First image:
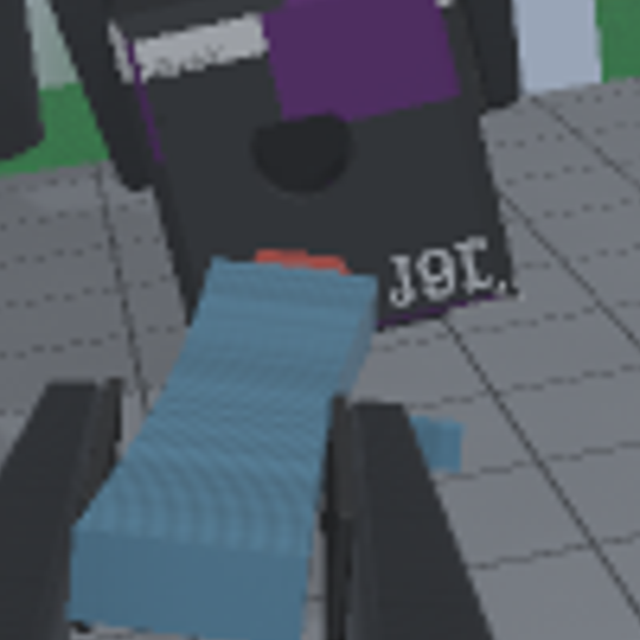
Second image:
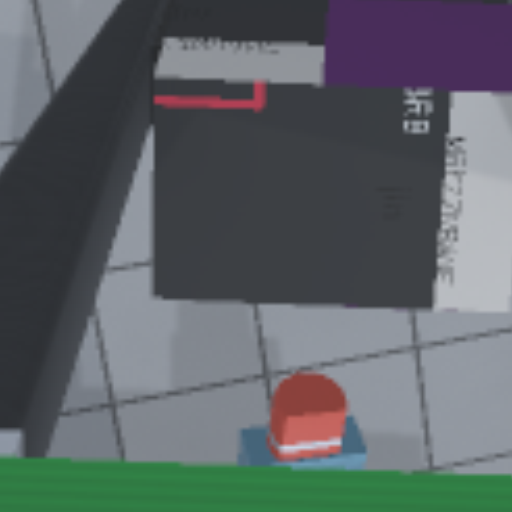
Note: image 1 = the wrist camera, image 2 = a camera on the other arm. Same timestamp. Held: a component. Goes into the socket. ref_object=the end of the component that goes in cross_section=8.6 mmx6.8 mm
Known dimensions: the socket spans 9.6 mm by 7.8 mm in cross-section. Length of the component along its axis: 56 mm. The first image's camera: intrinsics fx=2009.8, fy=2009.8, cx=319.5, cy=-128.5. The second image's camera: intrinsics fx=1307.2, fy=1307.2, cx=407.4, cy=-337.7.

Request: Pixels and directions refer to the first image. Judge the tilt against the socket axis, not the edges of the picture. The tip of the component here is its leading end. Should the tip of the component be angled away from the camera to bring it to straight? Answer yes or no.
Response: no

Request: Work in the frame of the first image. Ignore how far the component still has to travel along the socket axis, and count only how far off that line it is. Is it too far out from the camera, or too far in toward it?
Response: Too far out from the camera, 2 mm.

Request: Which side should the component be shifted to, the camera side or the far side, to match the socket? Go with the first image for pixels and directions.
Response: The camera side, 2 mm.

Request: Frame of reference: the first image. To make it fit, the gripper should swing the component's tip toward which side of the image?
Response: Left

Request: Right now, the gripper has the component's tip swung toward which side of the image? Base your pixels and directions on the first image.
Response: Right

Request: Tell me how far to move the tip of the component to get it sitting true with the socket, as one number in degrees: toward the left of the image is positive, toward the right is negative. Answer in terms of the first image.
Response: 7°

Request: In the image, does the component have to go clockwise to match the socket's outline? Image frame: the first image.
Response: No.

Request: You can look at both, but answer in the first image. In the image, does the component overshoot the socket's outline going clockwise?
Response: Yes.

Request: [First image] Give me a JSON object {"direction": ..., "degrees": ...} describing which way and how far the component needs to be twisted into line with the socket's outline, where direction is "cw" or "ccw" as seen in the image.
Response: {"direction": "ccw", "degrees": 18}
